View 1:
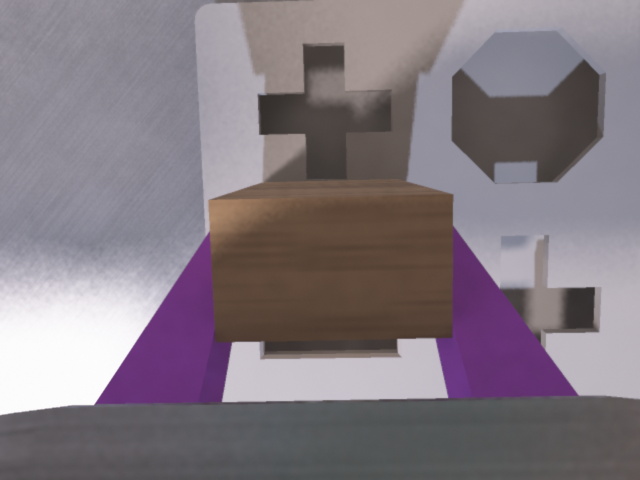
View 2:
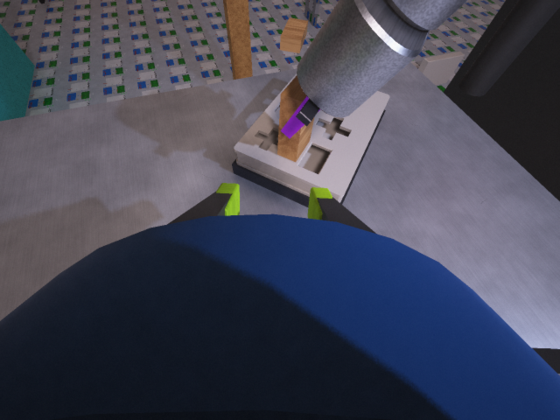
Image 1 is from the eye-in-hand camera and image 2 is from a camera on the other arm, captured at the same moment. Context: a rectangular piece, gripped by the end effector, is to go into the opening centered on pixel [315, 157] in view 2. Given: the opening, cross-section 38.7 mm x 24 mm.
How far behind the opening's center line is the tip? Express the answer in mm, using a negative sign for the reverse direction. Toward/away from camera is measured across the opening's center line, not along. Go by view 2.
8.6
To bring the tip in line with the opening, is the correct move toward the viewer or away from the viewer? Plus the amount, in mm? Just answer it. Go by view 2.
8.6 mm toward
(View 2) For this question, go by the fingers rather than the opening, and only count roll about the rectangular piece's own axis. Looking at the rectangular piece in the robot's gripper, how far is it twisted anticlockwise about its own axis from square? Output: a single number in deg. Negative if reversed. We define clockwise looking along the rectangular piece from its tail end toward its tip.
0
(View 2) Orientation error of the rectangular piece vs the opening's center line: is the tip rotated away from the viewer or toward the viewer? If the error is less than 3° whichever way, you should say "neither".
neither
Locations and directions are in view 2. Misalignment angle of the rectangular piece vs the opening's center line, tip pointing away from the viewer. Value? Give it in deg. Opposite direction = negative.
-1
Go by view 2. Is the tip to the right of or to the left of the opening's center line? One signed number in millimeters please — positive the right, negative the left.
-25.1
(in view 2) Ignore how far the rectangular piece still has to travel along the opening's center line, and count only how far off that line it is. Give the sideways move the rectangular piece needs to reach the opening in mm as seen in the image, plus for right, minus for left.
+25.1 mm
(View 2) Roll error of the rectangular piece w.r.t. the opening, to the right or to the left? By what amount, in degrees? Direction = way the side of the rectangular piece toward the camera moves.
0°
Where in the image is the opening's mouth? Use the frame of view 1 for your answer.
(329, 314)
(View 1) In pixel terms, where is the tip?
(330, 221)
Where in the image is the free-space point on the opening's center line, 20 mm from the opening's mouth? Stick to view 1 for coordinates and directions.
(328, 335)
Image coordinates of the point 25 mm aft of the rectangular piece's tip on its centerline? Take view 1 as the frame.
(331, 232)
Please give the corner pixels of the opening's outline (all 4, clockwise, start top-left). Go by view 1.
(260, 274), (397, 271), (398, 353), (263, 355)
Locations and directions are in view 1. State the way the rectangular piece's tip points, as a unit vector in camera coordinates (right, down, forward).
[0.01, -0.14, 0.99]
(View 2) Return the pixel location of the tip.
(293, 147)
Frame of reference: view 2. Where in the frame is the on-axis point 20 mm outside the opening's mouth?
(318, 144)
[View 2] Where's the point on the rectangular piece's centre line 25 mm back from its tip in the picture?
(296, 130)
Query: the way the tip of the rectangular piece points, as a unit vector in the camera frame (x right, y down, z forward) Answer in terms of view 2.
[-0.05, 0.51, 0.86]
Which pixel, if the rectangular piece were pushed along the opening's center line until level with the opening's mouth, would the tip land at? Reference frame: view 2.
(293, 147)
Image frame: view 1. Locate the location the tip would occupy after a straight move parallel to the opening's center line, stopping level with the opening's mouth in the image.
(330, 221)
